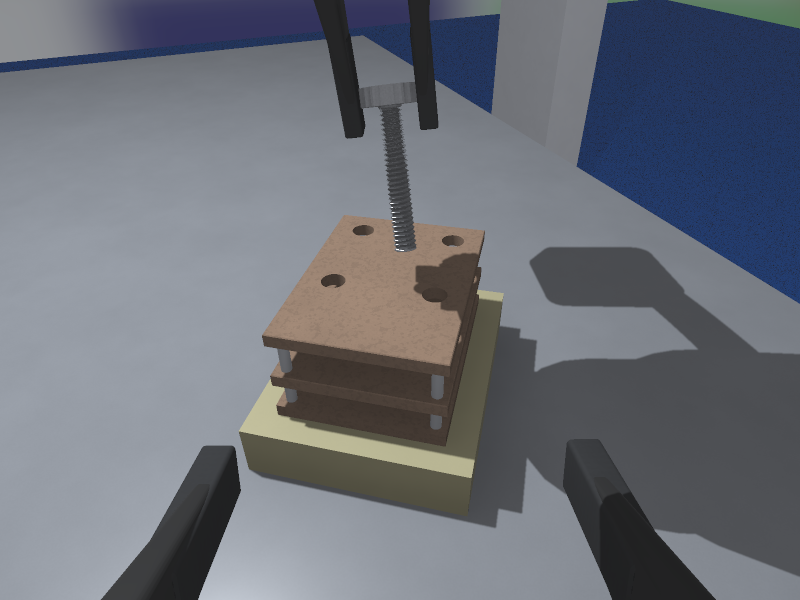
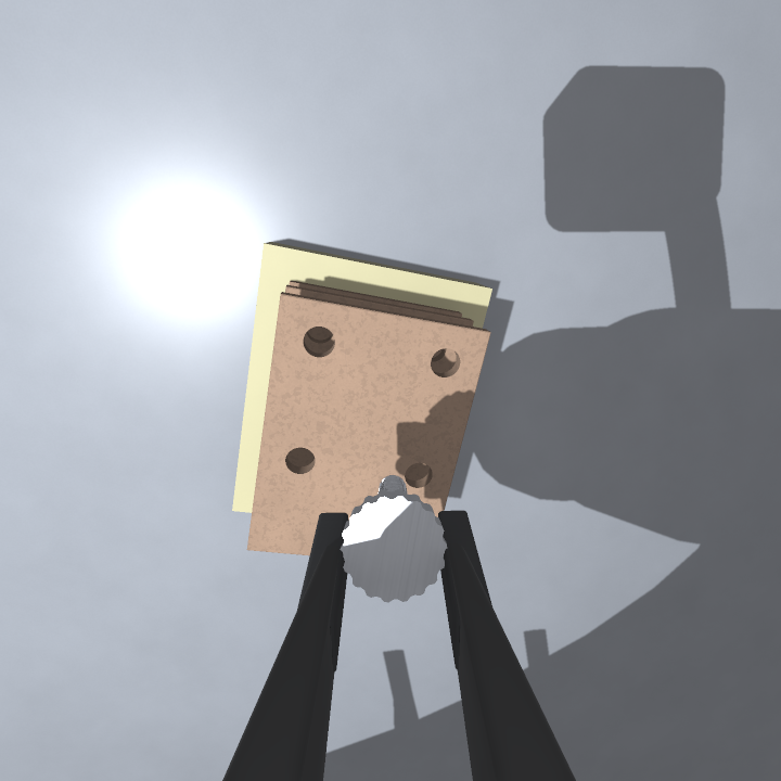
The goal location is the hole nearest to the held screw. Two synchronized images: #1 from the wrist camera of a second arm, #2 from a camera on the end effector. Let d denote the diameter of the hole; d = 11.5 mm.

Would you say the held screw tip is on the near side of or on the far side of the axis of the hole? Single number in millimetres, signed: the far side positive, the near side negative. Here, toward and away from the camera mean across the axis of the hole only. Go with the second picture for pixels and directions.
-9.6

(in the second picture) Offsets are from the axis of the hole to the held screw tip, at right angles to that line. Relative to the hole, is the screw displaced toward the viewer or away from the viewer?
Toward the viewer

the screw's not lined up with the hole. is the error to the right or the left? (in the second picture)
to the left

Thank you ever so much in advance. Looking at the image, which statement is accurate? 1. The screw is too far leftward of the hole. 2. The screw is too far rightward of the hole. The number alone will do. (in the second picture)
1

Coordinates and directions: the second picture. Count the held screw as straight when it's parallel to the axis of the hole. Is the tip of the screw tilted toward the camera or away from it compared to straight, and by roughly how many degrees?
Away from the camera, 19°

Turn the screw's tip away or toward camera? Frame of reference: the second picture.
toward

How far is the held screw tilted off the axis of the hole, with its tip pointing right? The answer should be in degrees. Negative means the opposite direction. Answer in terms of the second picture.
1
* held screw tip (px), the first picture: (405, 249)
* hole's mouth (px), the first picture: (434, 294)
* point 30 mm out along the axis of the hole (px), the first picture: (436, 236)
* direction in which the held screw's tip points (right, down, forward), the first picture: [0.11, 0.94, 0.31]
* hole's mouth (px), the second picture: (418, 475)
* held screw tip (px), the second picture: (392, 488)
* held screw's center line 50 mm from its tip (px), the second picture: (393, 527)
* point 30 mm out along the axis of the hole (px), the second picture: (433, 516)
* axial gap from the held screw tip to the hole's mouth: 19.6 mm
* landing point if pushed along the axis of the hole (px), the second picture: (386, 463)
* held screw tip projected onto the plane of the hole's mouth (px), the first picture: (405, 286)

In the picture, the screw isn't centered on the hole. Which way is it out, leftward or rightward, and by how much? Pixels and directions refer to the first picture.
Leftward, 13.1 mm

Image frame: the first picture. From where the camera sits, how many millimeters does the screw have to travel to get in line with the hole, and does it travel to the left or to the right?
13.1 mm, to the right

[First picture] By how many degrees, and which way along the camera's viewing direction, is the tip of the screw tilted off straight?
18° toward the camera

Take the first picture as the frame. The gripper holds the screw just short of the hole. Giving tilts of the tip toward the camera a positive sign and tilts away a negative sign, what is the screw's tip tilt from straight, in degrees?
+18°
